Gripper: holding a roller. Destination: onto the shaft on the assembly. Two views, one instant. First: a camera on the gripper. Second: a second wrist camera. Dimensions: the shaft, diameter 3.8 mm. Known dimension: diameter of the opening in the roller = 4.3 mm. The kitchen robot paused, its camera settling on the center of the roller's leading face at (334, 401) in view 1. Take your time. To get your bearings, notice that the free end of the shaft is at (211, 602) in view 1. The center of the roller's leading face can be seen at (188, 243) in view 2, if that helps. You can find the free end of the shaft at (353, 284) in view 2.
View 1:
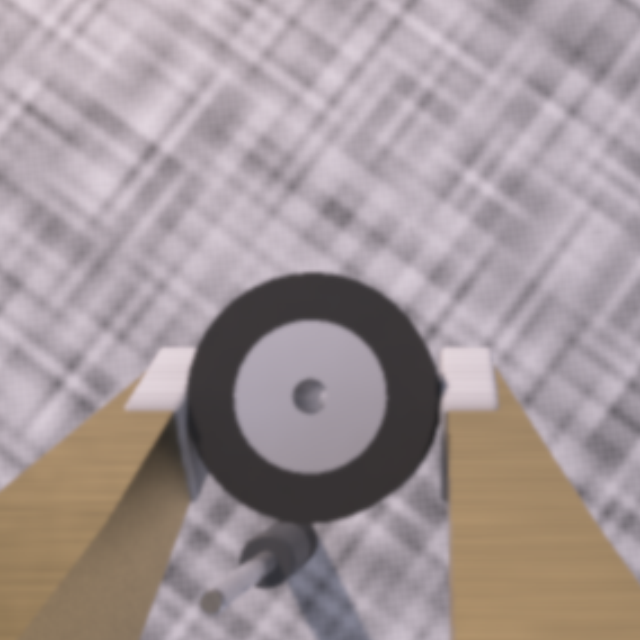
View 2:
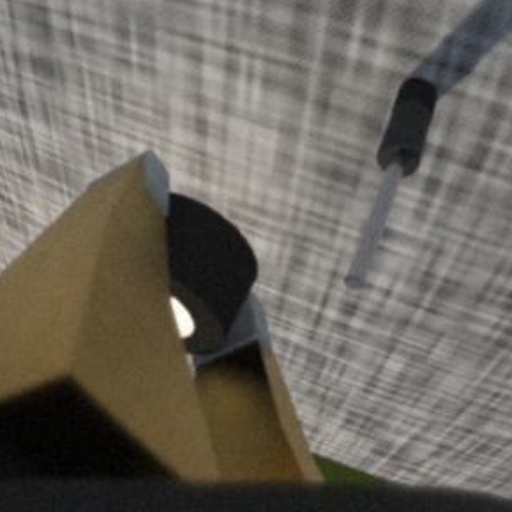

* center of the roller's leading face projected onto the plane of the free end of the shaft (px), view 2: (195, 233)
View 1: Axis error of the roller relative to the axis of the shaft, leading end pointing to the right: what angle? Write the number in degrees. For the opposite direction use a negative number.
2.8
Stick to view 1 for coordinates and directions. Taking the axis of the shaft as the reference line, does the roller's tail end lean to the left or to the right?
left
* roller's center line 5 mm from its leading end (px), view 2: (177, 261)
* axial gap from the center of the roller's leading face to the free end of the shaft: 3 mm
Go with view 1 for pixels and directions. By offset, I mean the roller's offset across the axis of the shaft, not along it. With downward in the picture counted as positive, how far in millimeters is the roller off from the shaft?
-28 mm
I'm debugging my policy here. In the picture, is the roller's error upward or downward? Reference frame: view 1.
Upward
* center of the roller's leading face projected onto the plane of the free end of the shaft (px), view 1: (336, 402)
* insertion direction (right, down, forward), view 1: [0.00, 0.08, 1.00]
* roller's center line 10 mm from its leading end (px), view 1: (320, 398)
